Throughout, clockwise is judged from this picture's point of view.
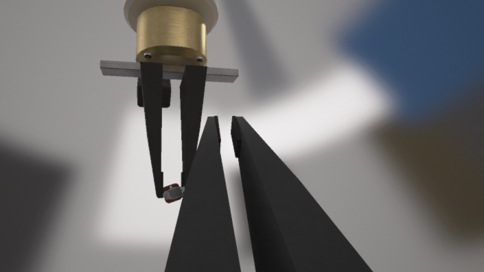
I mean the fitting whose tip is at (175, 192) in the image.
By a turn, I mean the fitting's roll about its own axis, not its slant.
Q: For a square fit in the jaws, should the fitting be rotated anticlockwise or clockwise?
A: clockwise
